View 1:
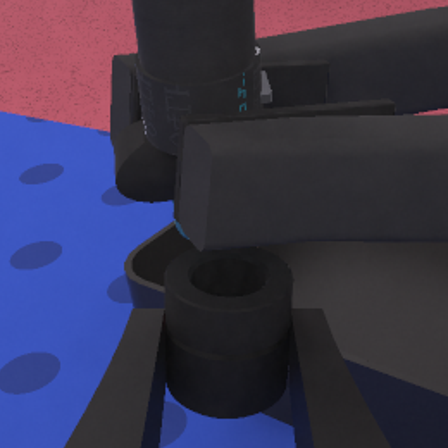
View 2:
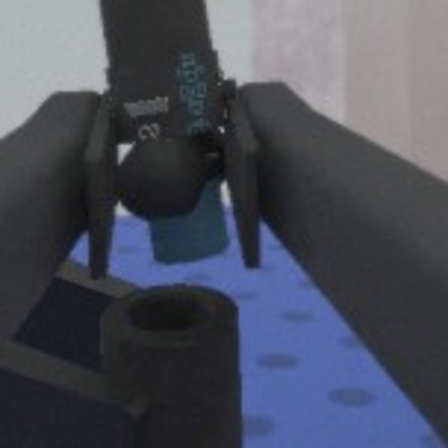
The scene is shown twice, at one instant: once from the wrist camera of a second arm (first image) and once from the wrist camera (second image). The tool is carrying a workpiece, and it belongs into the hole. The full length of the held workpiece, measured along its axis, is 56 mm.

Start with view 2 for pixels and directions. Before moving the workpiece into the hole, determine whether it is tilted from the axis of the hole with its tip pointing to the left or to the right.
right
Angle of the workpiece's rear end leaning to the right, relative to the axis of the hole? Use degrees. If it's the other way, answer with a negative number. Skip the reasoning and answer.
-7
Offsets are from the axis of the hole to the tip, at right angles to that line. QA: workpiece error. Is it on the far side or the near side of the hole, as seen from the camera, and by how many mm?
Far side, 1.5 mm
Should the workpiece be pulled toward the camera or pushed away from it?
pulled
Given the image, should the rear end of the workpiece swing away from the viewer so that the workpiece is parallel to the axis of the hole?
no
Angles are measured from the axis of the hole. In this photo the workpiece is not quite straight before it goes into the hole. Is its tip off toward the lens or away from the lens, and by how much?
Toward the lens, 8°
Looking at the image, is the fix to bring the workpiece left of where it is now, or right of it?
The fix is to bring it left.
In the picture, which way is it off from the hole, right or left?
right
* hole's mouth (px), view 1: [228, 274]
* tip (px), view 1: [212, 221]
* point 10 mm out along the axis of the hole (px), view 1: [230, 224]
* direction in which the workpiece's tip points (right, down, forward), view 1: [0.06, 0.78, 0.62]
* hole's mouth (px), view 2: [169, 311]
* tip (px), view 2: [192, 253]
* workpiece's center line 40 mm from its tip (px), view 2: [154, 13]
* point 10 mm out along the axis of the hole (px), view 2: [167, 250]
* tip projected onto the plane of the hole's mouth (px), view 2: [194, 305]
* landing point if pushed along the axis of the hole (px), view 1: [211, 264]
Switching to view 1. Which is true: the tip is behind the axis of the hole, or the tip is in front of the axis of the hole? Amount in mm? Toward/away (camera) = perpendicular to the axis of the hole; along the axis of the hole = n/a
behind, 3.1 mm
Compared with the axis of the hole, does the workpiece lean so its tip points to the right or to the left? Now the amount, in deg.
right, 4°
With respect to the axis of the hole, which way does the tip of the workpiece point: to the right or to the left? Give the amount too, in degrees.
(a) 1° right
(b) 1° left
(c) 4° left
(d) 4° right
d
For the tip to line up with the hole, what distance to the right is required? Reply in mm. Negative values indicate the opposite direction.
3.1
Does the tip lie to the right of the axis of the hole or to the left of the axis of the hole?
left
